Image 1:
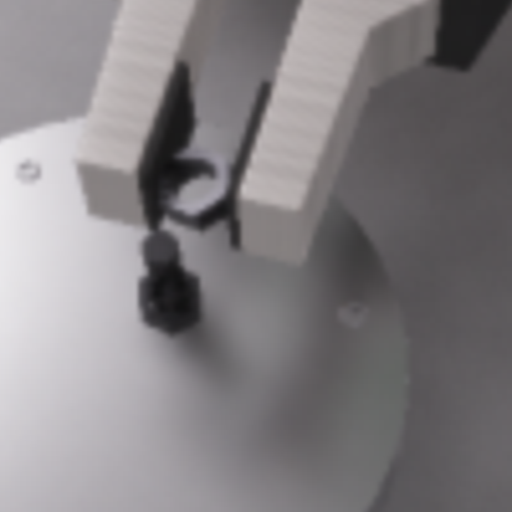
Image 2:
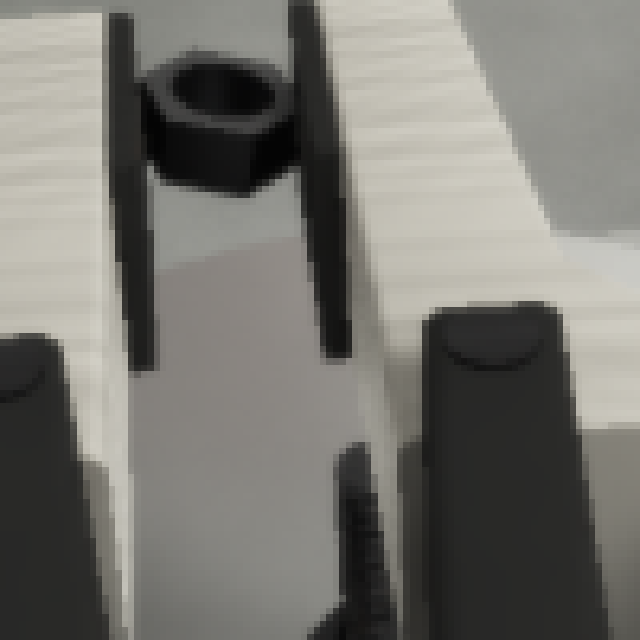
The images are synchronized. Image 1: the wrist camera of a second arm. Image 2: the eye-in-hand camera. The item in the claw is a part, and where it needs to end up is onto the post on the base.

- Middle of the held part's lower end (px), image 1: (202, 199)
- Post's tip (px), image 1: (159, 245)
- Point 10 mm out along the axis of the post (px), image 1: (153, 214)
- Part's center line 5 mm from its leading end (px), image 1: (193, 179)
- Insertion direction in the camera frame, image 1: [0.01, 0.46, 0.89]
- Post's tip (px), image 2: (375, 466)
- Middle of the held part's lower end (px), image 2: (214, 156)
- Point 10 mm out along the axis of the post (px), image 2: (370, 350)
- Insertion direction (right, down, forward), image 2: [0.11, 0.90, 0.42]
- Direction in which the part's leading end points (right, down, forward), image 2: [-0.06, 0.90, 0.43]
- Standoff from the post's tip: 24 mm
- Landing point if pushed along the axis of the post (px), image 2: (237, 443)
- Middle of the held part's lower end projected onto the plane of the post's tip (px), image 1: (213, 278)

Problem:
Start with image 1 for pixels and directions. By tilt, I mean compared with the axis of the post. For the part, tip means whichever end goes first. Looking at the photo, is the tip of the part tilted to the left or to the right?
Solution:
To the right.

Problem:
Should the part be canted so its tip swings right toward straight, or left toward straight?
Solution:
Left

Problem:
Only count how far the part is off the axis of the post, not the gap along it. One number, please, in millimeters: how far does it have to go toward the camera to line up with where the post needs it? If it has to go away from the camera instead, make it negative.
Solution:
-7 mm

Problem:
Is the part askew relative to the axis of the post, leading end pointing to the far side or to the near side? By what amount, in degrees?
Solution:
Near side, 4°

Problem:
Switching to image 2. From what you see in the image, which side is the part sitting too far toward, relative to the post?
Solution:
The left

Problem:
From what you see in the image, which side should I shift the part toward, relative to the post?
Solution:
The right
